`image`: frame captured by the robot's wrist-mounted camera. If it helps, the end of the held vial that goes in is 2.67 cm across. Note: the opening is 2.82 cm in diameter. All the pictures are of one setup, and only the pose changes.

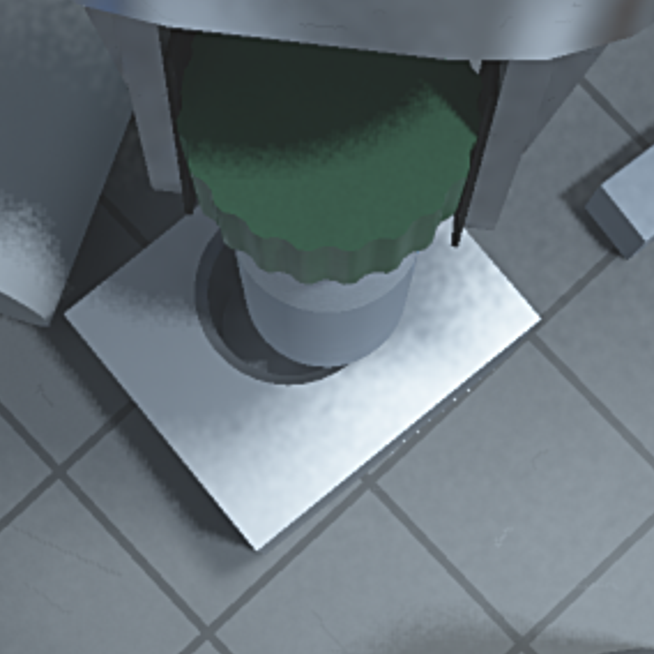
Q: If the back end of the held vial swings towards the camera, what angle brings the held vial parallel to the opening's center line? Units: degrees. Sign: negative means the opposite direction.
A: 3.1
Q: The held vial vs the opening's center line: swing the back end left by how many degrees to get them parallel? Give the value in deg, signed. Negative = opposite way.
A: 0.4
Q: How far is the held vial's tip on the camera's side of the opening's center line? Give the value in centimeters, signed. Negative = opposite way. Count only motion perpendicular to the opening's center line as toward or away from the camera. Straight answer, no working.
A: 0.10
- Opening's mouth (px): (289, 290)
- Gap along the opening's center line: 0.25 cm

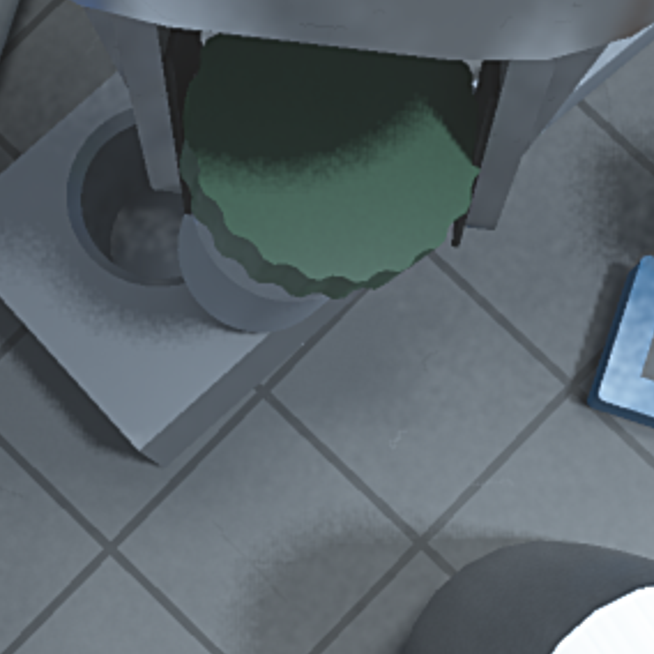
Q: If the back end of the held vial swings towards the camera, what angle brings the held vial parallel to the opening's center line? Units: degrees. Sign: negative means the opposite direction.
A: -8.4
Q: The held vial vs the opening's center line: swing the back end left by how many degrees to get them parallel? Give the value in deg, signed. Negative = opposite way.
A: 9.7
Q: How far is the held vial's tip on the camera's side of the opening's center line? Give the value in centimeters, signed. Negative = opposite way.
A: 1.64
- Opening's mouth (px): (160, 194)
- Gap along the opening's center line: 0.44 cm

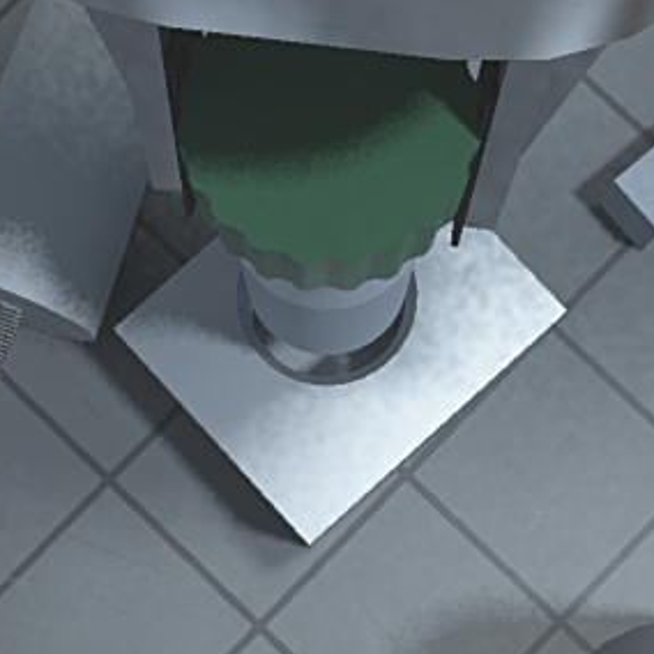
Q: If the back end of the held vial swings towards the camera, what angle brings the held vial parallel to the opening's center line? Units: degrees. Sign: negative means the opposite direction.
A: 0.0
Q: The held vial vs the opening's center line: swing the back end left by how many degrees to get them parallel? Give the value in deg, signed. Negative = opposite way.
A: 0.0
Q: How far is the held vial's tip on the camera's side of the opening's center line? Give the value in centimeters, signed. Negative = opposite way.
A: 0.00
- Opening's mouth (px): (326, 296)
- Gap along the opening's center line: 1.17 cm

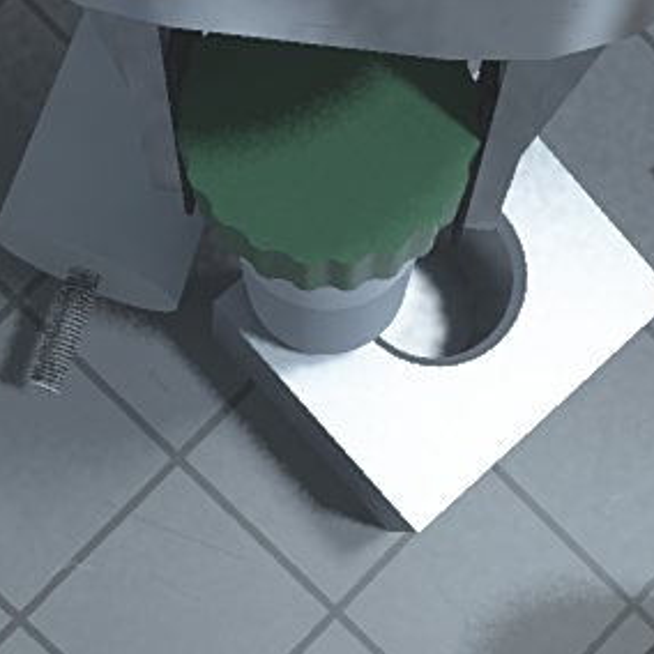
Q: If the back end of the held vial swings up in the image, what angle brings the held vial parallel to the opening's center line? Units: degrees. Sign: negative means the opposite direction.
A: -2.6
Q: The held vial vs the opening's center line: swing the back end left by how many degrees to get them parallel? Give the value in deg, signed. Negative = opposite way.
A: -6.7
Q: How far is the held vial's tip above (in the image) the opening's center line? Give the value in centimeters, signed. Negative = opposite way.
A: -0.17
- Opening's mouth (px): (436, 273)
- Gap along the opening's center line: 0.25 cm

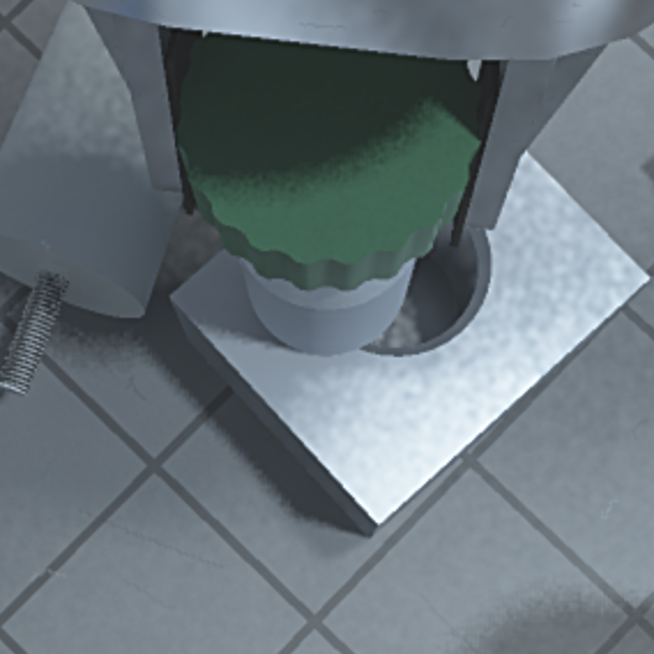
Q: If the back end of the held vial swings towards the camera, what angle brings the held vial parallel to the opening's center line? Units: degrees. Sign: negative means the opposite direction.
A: -2.6
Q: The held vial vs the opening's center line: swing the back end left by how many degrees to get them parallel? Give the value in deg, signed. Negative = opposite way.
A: -0.1
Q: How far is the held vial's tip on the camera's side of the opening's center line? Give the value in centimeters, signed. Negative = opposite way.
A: 0.42
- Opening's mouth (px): (395, 262)
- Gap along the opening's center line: 0.07 cm

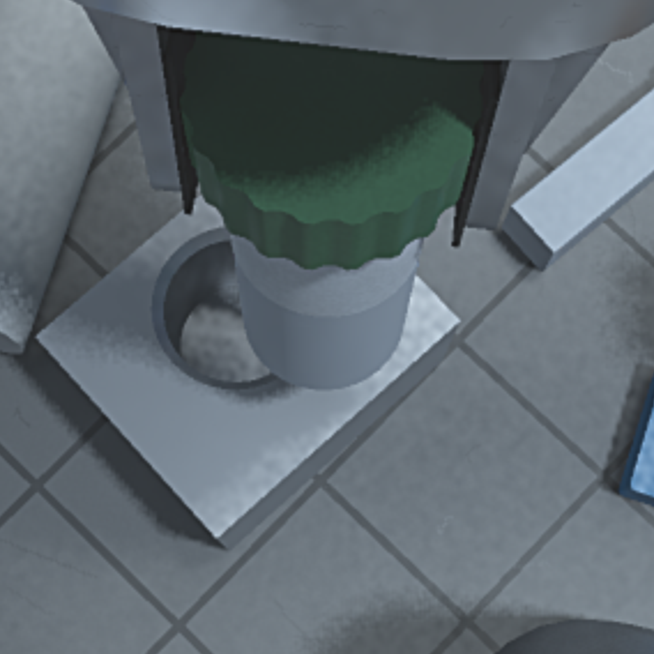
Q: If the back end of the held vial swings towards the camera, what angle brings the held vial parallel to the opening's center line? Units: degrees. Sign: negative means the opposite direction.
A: 5.8
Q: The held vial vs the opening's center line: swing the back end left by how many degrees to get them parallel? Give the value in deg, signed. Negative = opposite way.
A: 1.2
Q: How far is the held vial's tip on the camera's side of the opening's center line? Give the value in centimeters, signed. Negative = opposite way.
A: 1.14
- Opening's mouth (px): (236, 306)
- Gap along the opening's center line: 2.41 cm

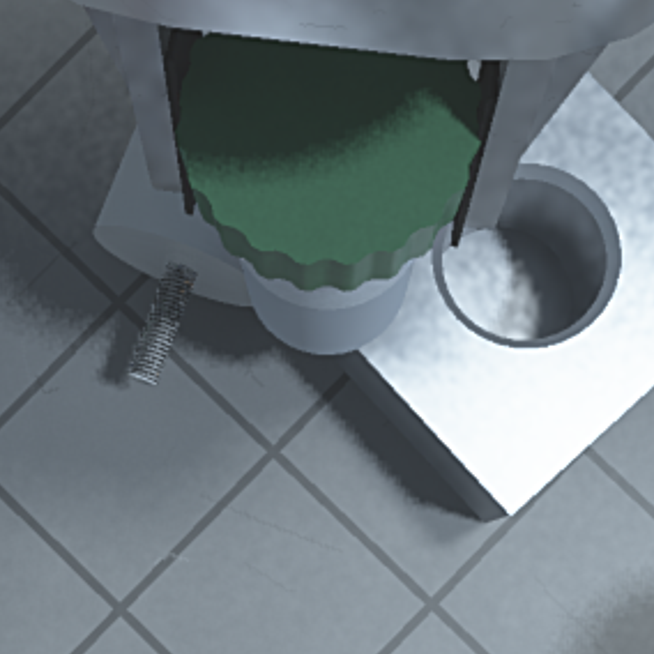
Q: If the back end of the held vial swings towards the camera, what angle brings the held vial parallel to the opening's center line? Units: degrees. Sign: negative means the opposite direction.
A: 0.0
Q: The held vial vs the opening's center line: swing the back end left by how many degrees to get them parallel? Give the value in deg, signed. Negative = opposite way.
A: 0.0
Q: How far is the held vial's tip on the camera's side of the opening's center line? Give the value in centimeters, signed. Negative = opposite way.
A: 1.50
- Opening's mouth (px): (526, 255)
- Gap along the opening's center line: 0.34 cm

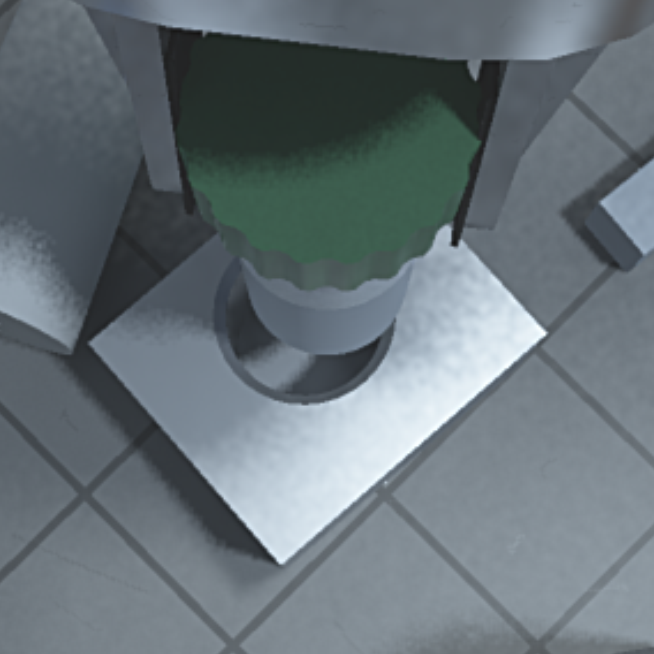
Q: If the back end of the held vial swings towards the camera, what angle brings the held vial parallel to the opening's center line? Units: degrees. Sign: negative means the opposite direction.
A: -0.5
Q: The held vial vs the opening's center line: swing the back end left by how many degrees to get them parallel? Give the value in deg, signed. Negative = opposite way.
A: 0.2
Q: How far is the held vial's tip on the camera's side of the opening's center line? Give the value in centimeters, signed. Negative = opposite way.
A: -0.35
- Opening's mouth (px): (304, 314)
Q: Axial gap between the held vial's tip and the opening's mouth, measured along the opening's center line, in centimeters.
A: Hard to tell when looking along the axis: about 0.00 to 1.20 cm. A look from the side would help.
